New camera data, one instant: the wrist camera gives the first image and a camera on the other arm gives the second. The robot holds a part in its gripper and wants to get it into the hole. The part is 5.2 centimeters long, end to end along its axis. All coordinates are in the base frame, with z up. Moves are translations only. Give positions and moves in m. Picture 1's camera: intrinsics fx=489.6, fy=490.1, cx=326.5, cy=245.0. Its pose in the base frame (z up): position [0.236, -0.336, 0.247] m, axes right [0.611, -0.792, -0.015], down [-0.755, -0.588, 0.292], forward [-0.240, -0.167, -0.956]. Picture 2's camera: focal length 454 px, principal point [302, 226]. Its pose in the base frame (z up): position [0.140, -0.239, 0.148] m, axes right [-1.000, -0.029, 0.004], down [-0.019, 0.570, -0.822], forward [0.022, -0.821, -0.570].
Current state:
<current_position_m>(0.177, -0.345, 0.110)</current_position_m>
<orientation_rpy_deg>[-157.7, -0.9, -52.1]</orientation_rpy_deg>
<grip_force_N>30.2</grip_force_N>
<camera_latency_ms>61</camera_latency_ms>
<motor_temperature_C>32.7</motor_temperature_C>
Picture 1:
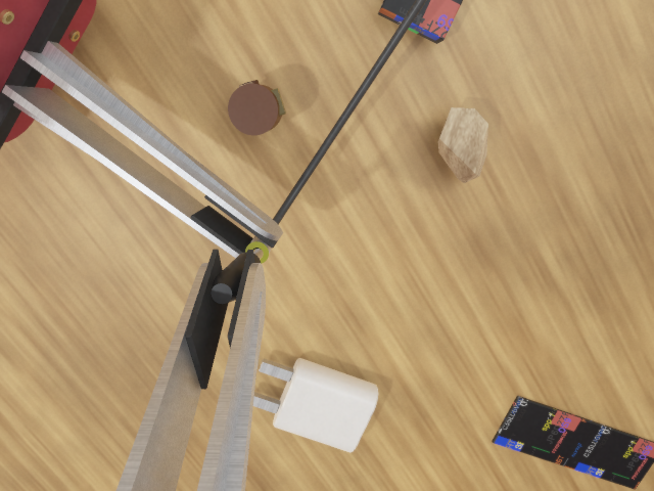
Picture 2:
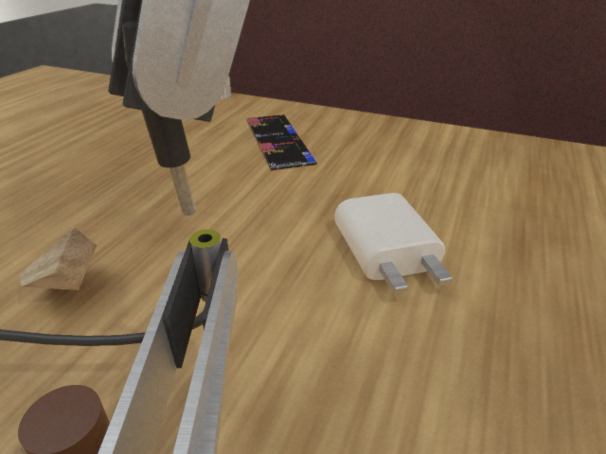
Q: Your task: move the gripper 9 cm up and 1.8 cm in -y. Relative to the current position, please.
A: (0.000, -0.018, 0.090)
